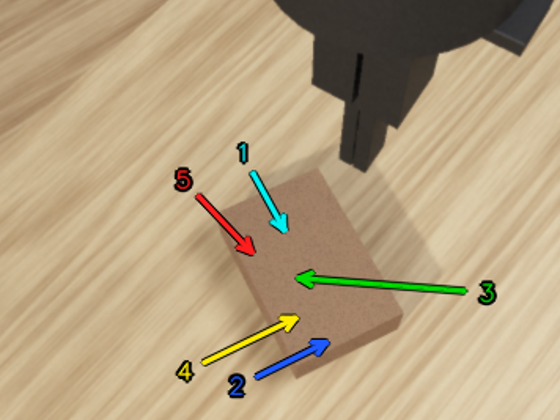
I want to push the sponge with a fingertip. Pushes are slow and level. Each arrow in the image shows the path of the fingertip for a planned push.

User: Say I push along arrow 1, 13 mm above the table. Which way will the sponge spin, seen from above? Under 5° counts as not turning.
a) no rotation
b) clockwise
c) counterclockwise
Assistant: a
